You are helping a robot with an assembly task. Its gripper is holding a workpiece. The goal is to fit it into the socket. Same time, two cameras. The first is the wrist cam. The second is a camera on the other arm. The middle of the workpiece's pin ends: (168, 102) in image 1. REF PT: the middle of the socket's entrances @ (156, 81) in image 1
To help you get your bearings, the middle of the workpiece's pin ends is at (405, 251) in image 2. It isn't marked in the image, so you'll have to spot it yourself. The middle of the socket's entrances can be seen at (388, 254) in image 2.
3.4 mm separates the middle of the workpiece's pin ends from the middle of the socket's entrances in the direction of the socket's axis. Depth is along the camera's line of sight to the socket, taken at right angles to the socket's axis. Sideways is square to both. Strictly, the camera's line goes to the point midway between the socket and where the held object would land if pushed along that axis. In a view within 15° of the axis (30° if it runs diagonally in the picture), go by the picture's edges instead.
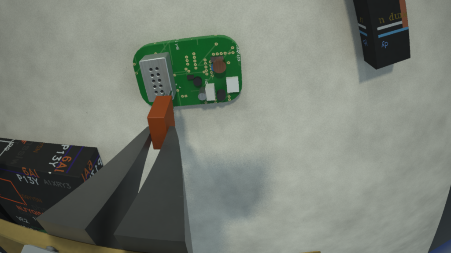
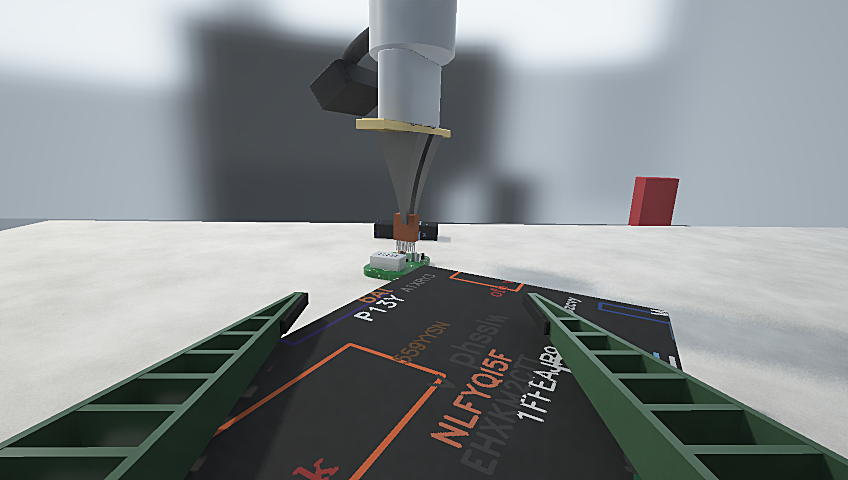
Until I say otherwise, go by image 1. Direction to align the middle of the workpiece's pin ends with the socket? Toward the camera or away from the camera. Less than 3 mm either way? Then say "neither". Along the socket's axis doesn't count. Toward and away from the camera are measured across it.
Toward
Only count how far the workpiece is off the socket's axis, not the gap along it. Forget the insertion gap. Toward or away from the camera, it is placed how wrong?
Too far away from the camera
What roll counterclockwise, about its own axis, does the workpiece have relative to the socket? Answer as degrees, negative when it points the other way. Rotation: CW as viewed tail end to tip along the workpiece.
-5.6
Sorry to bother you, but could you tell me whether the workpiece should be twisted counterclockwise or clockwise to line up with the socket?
Counterclockwise
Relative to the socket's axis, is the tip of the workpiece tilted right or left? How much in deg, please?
Left, 1.3°
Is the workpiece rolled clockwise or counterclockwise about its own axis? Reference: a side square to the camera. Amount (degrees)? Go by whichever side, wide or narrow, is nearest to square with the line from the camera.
Counterclockwise, 22.8°
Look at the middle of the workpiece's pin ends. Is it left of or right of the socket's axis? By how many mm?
Right, 12 mm
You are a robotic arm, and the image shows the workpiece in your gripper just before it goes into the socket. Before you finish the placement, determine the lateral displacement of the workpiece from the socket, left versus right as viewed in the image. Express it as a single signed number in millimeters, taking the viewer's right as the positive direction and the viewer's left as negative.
+12 mm
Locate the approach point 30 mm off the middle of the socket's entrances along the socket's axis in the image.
(140, 108)
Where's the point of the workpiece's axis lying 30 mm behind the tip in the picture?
(158, 134)
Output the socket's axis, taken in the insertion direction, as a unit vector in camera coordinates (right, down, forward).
[-0.01, -0.57, 0.82]
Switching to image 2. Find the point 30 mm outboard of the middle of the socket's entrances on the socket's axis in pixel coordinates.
(388, 218)
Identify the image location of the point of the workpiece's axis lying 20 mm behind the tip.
(406, 226)
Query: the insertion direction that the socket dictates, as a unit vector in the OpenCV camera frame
[-0.03, 0.97, 0.23]
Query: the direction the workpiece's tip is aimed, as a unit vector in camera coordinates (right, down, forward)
[-0.04, 0.98, 0.20]
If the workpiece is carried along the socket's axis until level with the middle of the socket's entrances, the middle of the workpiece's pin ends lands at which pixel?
(405, 255)
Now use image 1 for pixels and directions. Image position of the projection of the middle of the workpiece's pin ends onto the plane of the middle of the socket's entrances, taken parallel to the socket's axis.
(170, 99)
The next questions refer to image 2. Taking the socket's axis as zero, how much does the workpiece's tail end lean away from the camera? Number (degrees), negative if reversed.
1.5
